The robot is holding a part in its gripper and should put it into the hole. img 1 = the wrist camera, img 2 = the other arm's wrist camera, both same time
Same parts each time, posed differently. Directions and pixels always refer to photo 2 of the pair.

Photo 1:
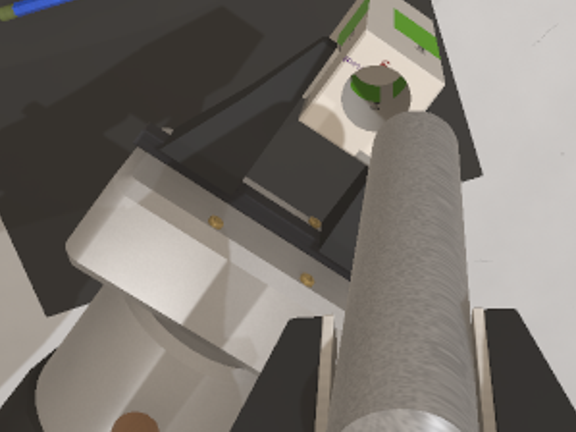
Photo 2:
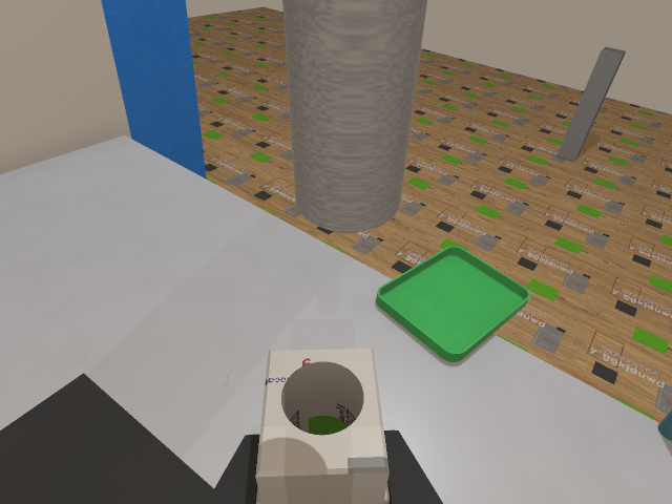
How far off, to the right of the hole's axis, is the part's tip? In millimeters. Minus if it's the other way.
5.1
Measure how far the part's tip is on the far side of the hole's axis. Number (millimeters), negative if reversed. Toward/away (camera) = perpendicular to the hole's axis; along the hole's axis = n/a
10.6
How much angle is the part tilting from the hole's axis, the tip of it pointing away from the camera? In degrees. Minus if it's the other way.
4
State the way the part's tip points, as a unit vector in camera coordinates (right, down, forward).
[-0.01, 0.73, 0.68]
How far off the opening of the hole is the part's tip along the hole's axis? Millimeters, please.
51.5 mm

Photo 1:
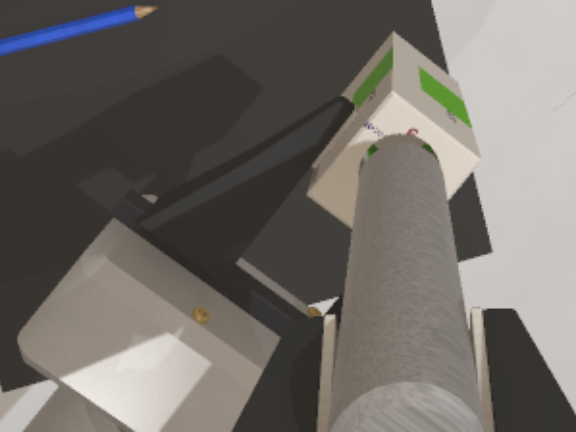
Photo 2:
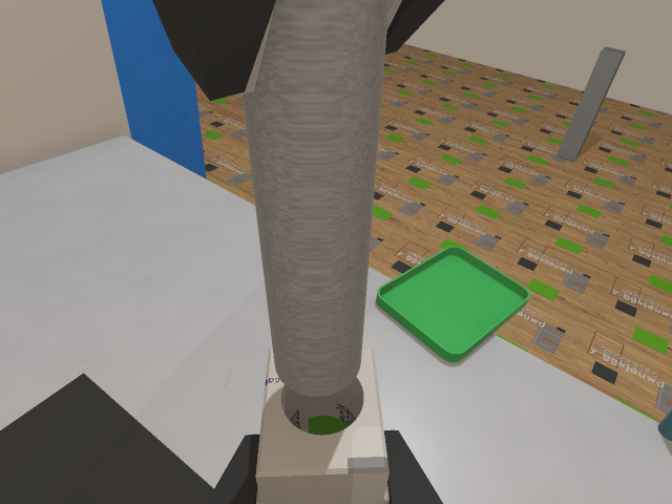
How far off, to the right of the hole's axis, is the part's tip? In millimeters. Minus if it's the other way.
-1.0
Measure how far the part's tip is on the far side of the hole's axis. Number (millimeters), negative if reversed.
1.8
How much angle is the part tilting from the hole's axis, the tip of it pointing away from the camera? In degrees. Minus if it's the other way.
0
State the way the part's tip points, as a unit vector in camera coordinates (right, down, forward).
[-0.02, 0.78, 0.63]
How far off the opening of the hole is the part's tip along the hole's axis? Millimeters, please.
11.2 mm

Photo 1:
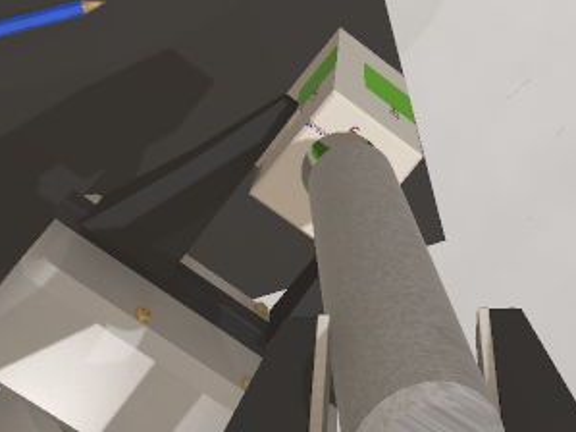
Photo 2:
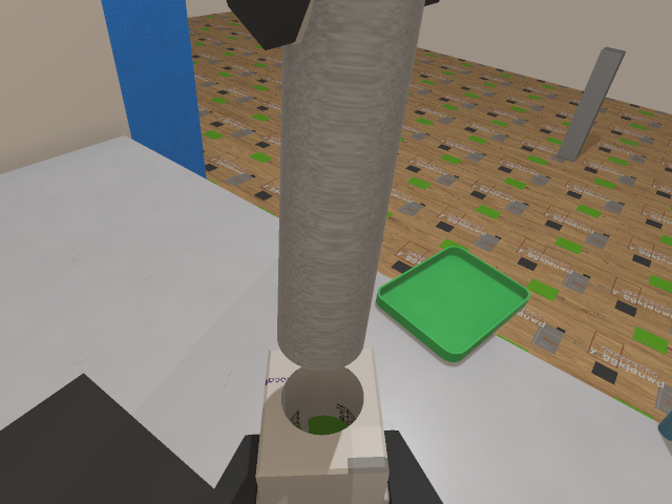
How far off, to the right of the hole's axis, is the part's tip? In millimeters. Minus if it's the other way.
-0.4
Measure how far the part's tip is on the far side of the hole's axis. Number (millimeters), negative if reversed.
4.3
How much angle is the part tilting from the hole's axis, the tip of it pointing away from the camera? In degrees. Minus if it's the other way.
-4
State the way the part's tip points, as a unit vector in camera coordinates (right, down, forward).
[-0.09, 0.82, 0.57]
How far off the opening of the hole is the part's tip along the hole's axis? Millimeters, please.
16.2 mm

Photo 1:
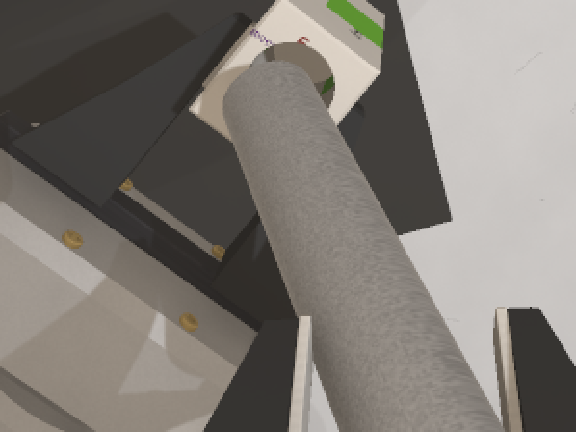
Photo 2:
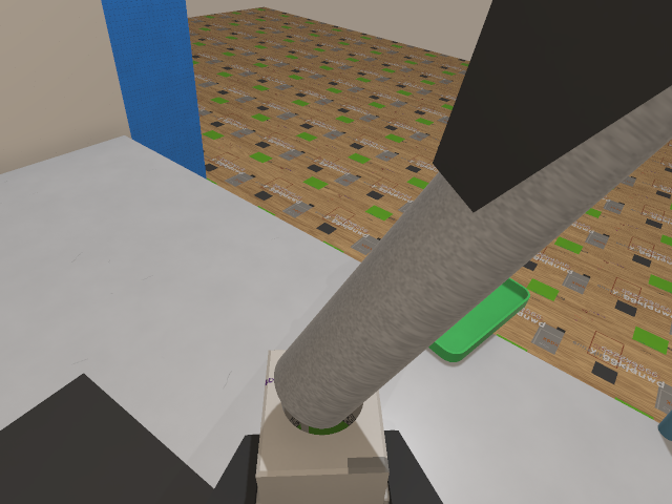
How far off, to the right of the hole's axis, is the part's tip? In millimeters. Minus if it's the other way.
-3.3
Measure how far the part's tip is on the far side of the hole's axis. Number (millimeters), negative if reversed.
-2.9
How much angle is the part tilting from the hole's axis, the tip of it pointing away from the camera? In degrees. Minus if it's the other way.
2
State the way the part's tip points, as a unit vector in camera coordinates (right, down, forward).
[-0.52, 0.66, 0.54]
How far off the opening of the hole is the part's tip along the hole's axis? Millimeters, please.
7.2 mm

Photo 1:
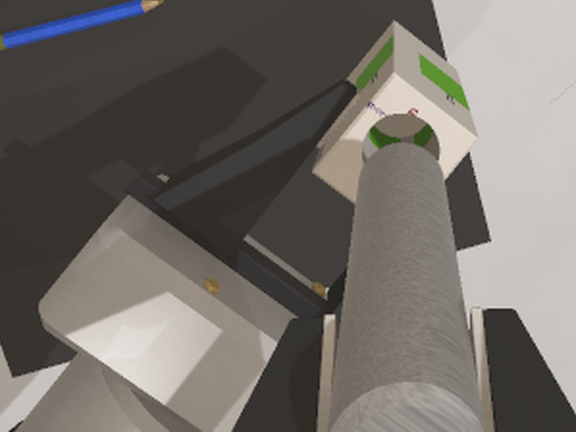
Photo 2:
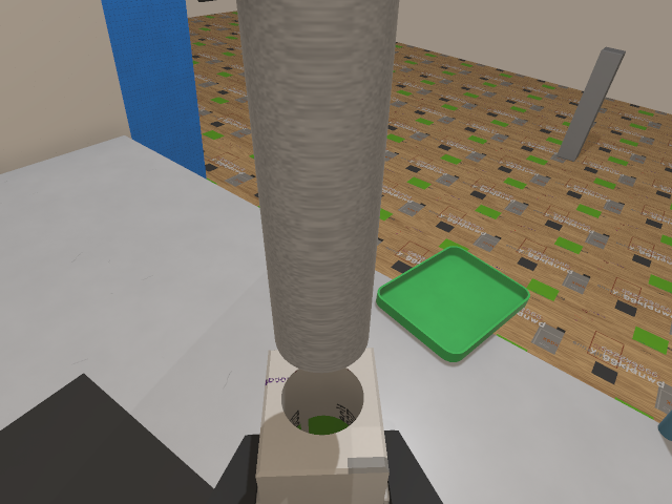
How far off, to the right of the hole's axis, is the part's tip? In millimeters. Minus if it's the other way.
0.0
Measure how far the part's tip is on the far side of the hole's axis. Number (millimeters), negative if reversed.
0.0
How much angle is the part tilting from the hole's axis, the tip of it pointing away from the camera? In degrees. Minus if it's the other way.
0
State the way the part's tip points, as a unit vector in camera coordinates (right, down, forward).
[-0.02, 0.78, 0.63]
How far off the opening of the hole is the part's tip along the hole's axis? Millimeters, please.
22.4 mm

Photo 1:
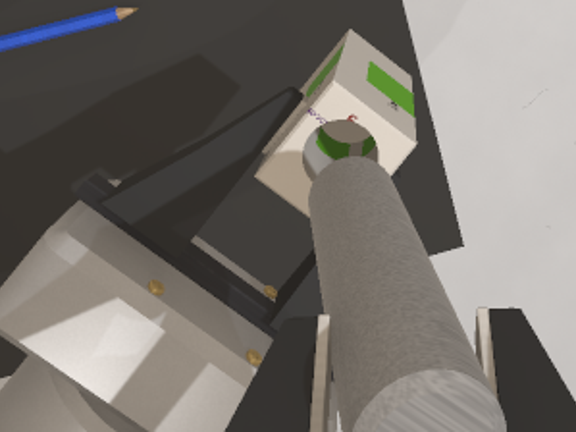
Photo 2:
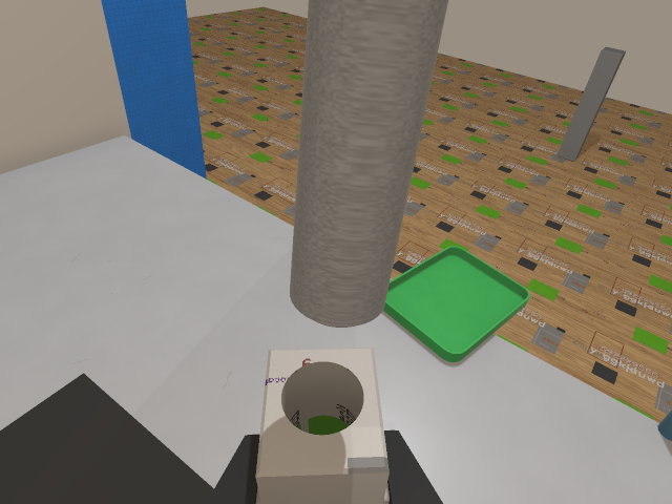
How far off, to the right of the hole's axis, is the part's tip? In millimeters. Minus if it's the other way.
3.3
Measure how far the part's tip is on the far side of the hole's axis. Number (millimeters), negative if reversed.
3.5
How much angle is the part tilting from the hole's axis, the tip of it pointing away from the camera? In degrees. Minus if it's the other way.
-7
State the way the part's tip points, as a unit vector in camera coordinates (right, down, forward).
[-0.11, 0.85, 0.52]
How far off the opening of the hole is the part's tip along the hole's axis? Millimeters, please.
31.0 mm
